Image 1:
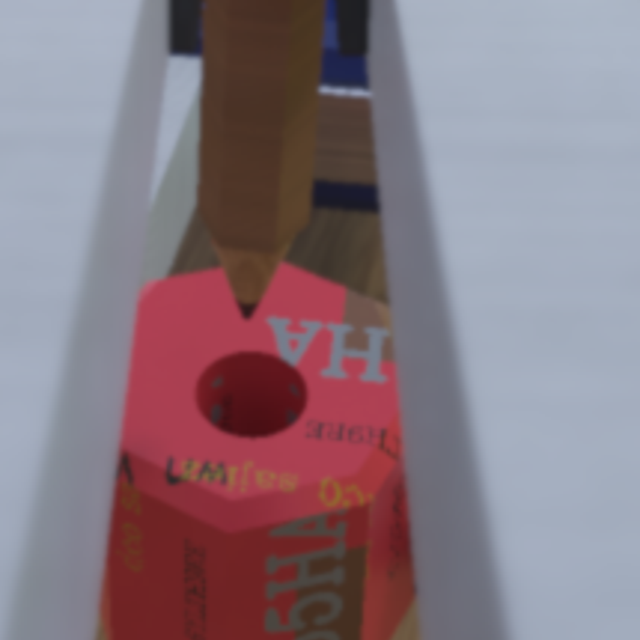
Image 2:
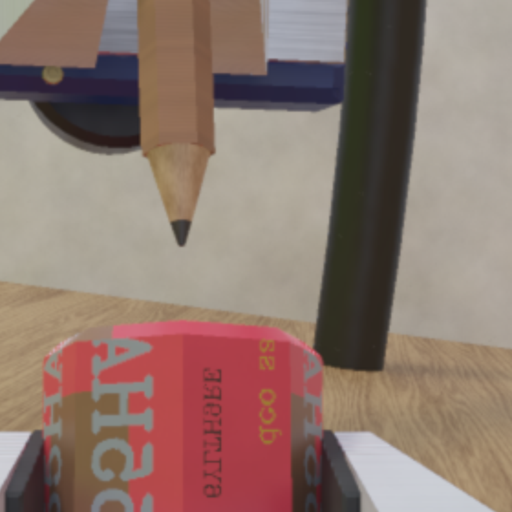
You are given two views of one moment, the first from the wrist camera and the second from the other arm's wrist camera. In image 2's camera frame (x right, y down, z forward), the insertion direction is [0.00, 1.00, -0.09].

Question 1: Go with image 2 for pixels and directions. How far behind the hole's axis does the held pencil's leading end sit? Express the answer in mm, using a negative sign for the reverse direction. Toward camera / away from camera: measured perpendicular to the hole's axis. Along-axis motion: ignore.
3.8
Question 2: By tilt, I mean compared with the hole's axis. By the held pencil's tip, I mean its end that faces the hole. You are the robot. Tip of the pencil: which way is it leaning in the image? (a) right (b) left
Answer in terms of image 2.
a
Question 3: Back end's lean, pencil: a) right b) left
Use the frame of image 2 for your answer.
b
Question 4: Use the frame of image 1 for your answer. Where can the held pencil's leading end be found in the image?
[247, 315]
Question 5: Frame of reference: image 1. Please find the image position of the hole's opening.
[251, 393]
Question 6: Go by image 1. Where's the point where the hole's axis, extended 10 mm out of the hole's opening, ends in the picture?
[252, 323]
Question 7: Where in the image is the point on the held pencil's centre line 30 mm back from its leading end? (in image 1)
[260, 74]
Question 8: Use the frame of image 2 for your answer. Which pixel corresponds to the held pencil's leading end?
[181, 245]
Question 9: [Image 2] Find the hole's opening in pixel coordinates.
[180, 346]
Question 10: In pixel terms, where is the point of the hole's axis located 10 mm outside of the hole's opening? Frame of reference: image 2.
[180, 274]
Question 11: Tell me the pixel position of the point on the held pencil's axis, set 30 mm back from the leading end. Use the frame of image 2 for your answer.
[174, 39]
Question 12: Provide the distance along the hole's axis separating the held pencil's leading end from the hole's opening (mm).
14.9 mm
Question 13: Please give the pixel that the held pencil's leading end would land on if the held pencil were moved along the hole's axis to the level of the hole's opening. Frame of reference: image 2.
[181, 351]
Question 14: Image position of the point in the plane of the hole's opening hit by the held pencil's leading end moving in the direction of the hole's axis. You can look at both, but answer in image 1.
[245, 422]
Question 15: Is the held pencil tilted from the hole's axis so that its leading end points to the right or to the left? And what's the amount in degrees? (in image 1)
Left, 2°
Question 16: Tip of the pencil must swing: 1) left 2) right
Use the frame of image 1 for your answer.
2
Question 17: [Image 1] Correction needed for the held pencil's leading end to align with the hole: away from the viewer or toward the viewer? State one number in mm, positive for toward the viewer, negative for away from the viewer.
-3.8
